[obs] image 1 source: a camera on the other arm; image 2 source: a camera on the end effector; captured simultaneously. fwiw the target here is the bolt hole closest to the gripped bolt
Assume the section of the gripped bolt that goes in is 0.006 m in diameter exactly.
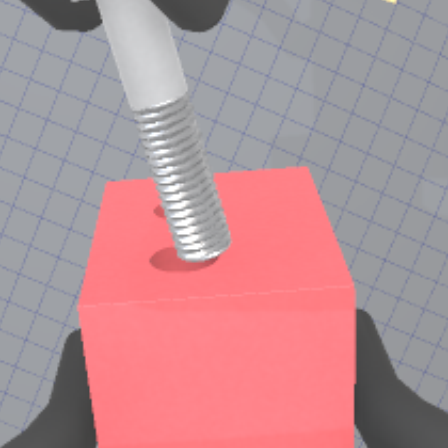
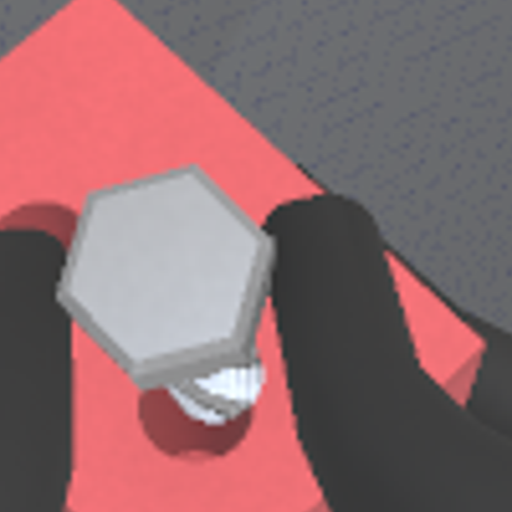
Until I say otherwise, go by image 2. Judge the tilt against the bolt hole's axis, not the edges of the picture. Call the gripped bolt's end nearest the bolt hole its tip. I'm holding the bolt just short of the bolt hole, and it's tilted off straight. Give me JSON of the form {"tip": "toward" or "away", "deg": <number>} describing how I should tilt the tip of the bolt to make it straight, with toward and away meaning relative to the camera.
{"tip": "toward", "deg": 11.0}
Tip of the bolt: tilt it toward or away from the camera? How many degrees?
Toward, 11.0°
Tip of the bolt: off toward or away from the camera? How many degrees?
Away, 11.0°
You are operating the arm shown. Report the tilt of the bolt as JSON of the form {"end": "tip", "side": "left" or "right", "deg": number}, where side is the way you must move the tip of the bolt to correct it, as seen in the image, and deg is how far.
{"end": "tip", "side": "left", "deg": 4.7}
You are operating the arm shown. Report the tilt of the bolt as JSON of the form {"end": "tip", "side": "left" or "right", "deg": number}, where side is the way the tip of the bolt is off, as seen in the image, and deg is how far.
{"end": "tip", "side": "right", "deg": 4.7}
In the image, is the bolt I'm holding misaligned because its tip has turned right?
Yes
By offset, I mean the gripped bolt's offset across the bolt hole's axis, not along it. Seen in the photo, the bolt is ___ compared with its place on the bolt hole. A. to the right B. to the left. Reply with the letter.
A
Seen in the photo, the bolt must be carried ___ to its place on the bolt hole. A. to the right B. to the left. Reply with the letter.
B
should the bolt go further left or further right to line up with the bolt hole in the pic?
further left
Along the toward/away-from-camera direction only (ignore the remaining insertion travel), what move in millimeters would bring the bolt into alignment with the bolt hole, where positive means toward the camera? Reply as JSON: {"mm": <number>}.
{"mm": 1.9}
